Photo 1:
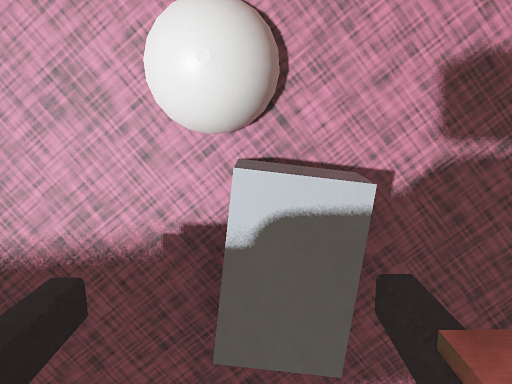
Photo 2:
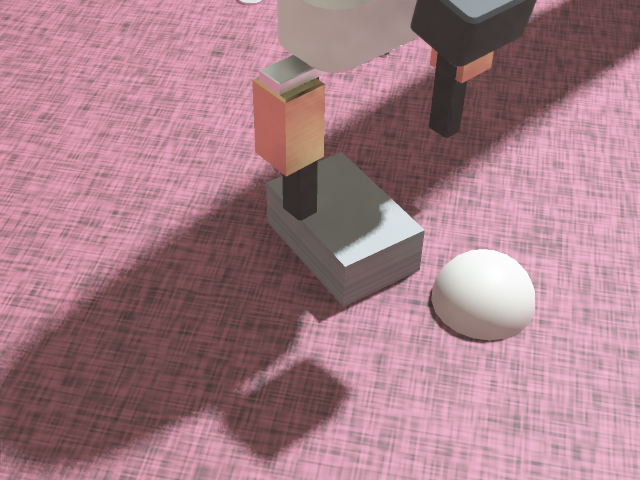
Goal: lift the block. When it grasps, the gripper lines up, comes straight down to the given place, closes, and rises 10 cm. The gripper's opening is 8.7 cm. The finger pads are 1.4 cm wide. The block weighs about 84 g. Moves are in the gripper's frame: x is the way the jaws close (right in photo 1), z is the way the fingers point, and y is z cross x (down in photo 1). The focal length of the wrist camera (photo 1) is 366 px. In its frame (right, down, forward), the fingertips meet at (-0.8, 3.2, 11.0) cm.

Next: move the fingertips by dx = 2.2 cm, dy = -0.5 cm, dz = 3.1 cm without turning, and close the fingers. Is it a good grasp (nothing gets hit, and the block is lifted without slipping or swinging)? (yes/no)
yes
